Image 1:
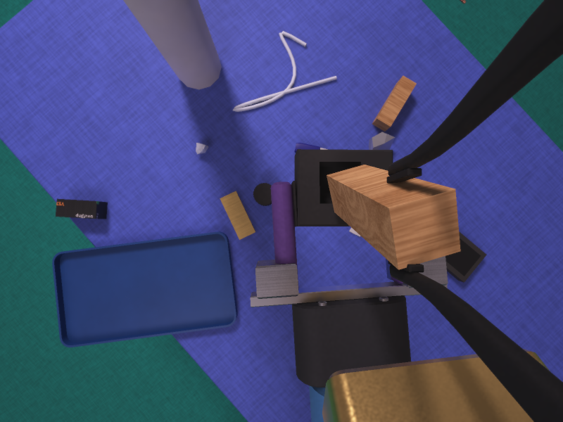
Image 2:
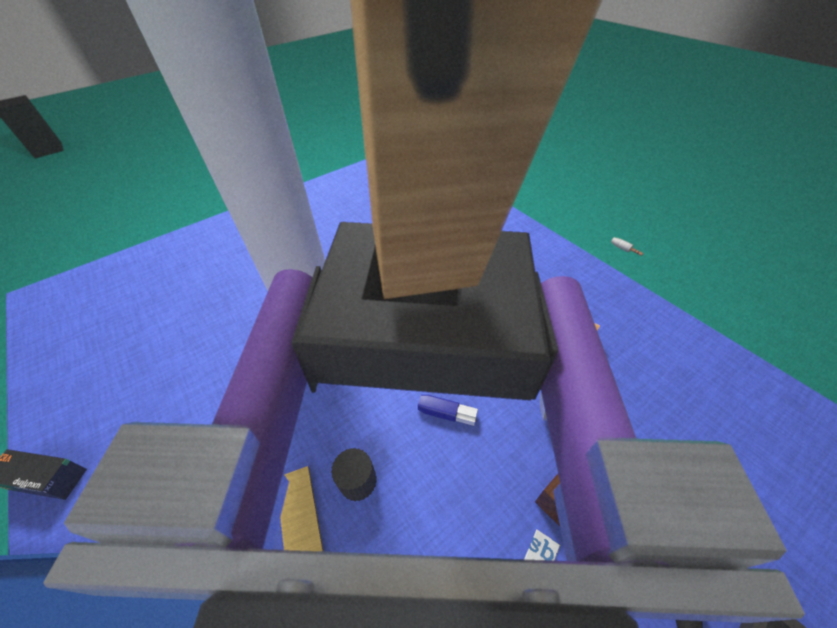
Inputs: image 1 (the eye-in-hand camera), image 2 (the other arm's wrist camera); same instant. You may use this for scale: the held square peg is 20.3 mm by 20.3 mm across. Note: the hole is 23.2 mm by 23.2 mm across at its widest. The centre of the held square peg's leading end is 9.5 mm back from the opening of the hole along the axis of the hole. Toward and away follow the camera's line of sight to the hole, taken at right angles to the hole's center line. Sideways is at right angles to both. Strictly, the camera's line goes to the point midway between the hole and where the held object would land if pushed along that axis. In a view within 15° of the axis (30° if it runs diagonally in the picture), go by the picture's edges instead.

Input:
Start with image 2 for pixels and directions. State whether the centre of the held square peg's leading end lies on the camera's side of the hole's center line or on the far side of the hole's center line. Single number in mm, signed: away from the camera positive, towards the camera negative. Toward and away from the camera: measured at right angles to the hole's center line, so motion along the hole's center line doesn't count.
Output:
-4.6
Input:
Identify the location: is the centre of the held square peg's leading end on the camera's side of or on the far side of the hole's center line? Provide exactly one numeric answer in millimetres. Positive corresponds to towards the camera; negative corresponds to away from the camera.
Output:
4.6
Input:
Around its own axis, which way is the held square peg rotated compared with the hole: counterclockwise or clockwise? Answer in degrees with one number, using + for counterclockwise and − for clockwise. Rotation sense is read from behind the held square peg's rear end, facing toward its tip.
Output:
16
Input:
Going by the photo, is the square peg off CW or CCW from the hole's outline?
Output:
It's off 16° CCW.
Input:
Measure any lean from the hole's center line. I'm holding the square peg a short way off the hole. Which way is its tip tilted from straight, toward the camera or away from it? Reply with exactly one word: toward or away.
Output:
away
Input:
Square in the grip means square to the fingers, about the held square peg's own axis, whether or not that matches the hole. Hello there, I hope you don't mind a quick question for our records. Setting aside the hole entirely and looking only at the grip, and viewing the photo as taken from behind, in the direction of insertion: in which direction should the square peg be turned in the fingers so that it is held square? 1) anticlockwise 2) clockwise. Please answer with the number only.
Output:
2
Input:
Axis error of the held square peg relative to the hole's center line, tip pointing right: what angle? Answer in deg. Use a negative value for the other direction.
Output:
-3
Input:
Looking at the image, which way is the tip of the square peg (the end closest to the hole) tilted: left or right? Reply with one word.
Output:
left
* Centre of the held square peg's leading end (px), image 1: [349, 188]
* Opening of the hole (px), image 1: [340, 182]
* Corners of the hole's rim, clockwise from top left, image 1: [319, 161], [360, 161], [361, 203], [319, 203]
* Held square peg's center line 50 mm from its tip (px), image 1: [398, 215]
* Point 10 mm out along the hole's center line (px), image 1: [345, 180]
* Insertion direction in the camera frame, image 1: [-0.04, 0.03, 1.00]
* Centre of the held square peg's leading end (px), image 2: [423, 251]
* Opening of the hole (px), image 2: [415, 268]
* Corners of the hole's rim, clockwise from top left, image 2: [377, 237], [462, 242], [461, 306], [361, 299]
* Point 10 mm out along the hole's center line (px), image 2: [415, 236]
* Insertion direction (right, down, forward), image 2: [0.00, 0.65, 0.76]
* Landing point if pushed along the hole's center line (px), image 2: [422, 281]
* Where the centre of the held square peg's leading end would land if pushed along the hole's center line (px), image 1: [344, 190]
